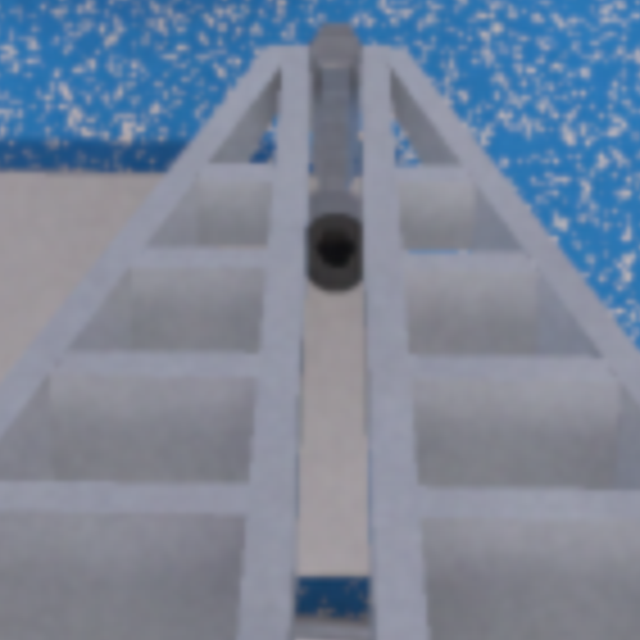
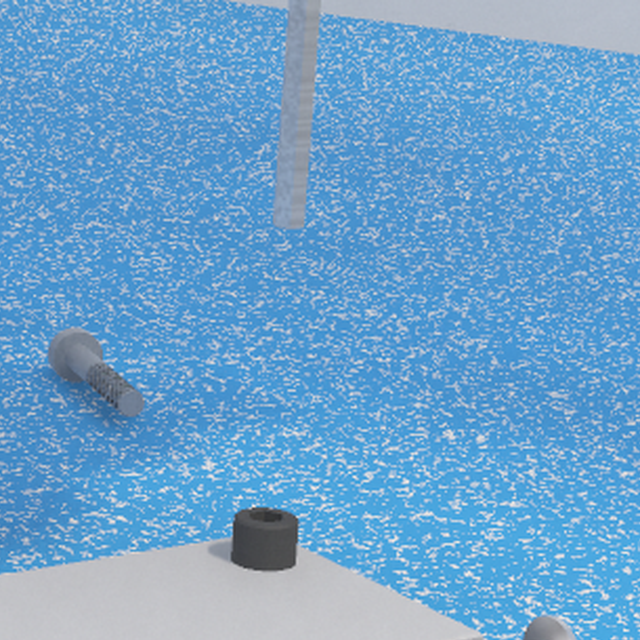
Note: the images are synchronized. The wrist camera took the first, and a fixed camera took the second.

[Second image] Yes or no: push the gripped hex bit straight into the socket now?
Yes. It's lined up and straight, so guide it straight in.
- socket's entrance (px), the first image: [335, 248]
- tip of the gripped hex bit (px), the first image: [335, 175]
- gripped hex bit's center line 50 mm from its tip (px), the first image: [335, 51]
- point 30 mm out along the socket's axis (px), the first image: [335, 200]
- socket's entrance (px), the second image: [266, 516]
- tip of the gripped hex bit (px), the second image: [288, 226]
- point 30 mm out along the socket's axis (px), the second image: [280, 323]
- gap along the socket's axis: 44.7 mm
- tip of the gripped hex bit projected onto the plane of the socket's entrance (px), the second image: [267, 517]
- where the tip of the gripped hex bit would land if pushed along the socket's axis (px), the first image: [335, 250]
